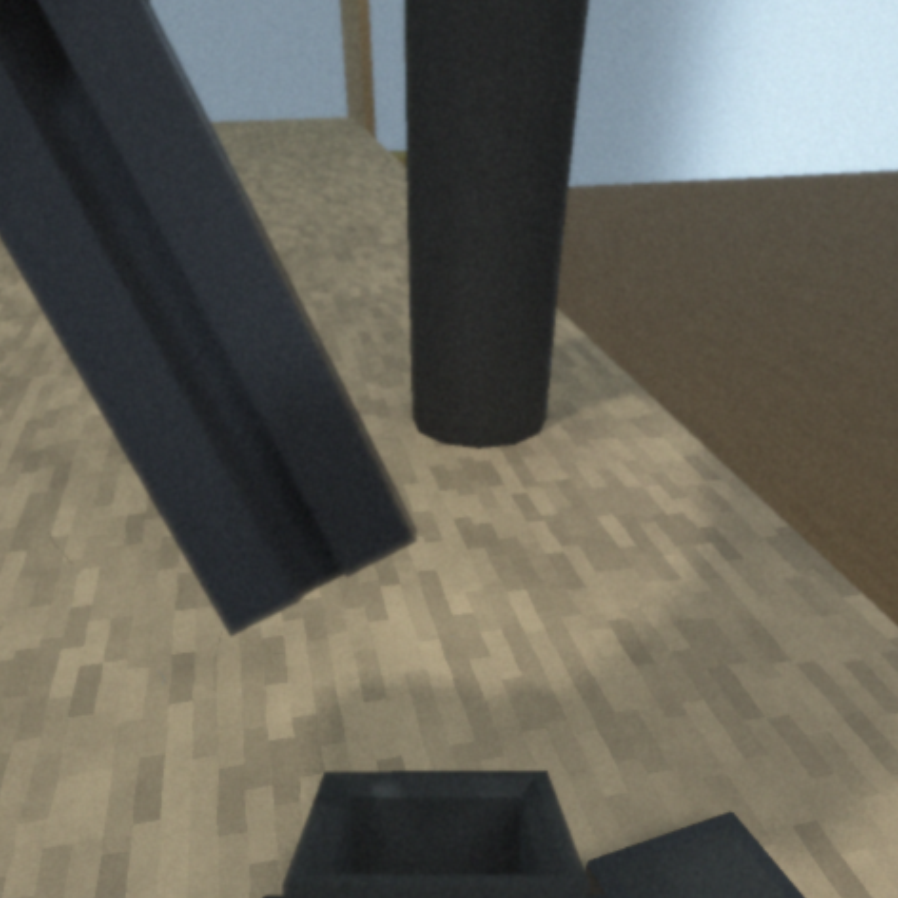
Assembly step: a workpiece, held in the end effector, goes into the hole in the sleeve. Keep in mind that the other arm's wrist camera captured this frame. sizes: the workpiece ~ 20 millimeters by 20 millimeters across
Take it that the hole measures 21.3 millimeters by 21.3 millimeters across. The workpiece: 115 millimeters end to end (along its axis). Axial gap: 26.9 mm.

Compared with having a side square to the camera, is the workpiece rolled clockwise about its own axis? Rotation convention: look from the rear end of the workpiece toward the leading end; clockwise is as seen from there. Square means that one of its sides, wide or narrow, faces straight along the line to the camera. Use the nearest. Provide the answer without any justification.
Yes
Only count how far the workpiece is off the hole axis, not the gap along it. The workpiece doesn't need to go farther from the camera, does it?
No, it doesn't.
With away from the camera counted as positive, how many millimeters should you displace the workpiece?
-3.2 mm
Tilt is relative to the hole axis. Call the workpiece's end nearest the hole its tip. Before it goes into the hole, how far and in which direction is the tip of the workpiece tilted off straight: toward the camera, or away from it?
2° toward the camera
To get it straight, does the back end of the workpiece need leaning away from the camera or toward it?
Toward the camera
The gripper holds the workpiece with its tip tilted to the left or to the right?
The tip is tilted to the right.
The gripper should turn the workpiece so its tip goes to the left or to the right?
So the tip goes to the left.
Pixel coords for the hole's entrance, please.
(436, 818)
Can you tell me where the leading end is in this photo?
(333, 577)
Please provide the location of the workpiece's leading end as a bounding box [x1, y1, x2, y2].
[230, 528, 417, 636]
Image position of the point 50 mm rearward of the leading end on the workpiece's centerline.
(79, 104)
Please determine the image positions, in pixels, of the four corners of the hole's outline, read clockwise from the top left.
(350, 782), (521, 782), (543, 864), (328, 865)
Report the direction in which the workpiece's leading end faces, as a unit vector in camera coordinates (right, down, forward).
[0.45, 0.87, 0.21]
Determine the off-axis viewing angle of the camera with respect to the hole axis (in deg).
65 degrees
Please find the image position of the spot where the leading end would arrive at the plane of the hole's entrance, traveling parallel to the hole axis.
(340, 809)
